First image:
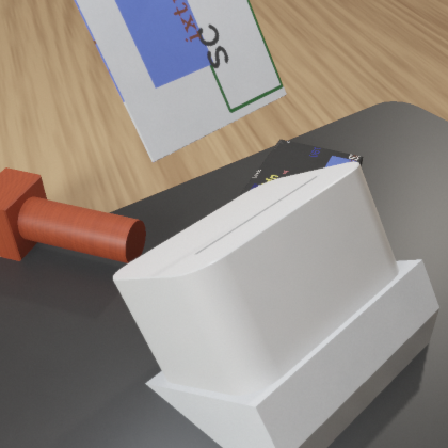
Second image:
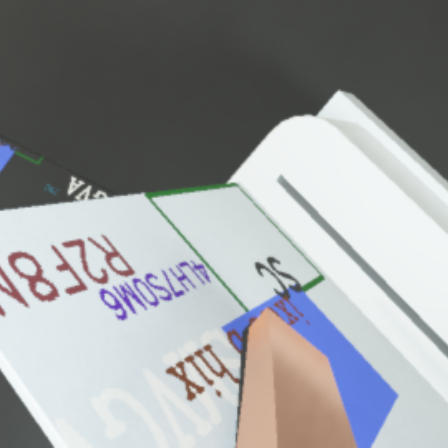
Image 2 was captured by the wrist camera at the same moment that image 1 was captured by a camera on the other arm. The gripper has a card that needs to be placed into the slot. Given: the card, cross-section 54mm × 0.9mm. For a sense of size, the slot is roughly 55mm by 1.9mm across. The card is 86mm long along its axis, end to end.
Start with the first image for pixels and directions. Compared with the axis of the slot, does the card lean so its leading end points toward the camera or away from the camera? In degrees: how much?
0.0 deg
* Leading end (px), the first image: [224, 126]
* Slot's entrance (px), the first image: [261, 211]
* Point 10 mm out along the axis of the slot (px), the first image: [248, 181]
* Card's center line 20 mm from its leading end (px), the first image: [195, 58]
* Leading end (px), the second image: [341, 292]
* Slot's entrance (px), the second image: [369, 270]
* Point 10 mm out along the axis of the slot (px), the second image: [359, 278]
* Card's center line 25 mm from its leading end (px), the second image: [303, 321]
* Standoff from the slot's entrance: 27 mm
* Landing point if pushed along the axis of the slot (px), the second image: [370, 269]
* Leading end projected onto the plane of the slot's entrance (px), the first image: [262, 211]
